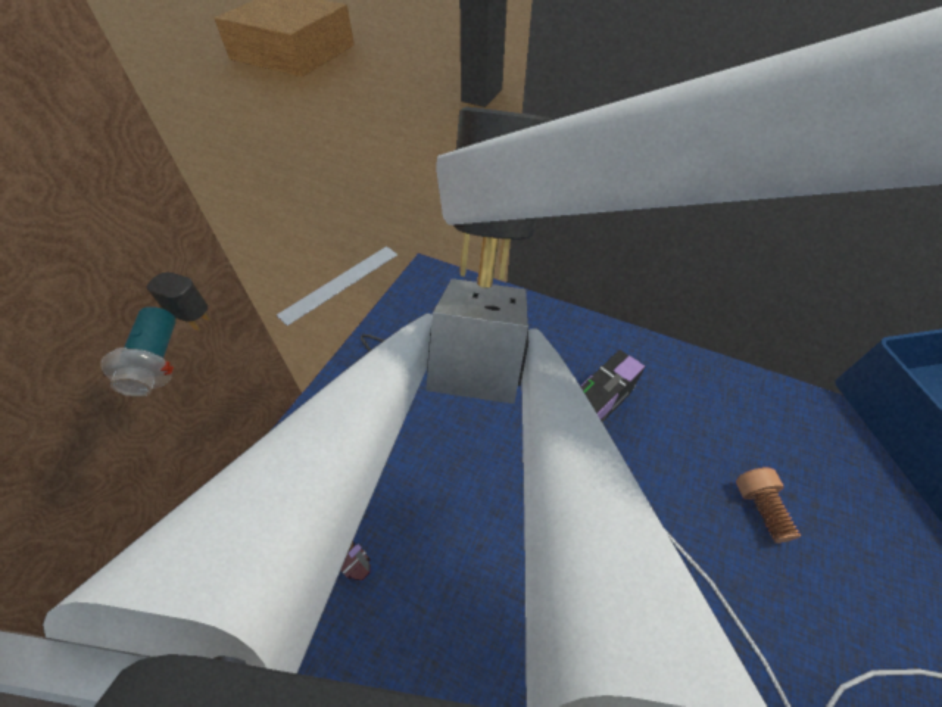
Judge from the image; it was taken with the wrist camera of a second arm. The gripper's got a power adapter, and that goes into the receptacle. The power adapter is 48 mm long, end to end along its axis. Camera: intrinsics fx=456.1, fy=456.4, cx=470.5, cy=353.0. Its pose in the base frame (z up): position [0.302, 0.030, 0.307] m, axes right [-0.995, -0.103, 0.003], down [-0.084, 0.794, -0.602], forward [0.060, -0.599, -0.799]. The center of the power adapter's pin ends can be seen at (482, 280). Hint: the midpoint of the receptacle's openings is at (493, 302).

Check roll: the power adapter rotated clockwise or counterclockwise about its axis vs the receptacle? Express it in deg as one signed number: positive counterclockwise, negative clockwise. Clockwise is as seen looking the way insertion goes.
10.0

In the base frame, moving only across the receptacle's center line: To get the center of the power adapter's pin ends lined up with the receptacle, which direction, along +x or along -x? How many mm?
-x, 4.4 mm

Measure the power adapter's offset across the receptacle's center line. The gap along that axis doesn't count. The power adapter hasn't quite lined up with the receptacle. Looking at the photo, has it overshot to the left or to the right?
It has overshot to the left.

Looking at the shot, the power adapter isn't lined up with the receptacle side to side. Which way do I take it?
Right

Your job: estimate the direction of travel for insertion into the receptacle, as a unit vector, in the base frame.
[0.06, 0.50, -0.87]

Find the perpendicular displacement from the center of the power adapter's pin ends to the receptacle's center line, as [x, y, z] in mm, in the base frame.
[-4.4, 0.0, -0.3]

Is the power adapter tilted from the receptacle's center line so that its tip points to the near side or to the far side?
Far side

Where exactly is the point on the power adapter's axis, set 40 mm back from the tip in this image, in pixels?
(500, 143)

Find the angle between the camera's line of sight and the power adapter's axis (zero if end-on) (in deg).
72.6°

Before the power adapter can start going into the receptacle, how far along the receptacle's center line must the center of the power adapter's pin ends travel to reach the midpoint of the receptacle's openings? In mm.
7.0 mm

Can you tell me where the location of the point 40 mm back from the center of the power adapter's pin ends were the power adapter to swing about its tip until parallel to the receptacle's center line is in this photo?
(500, 143)

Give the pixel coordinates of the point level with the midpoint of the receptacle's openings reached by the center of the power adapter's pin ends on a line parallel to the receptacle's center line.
(480, 300)
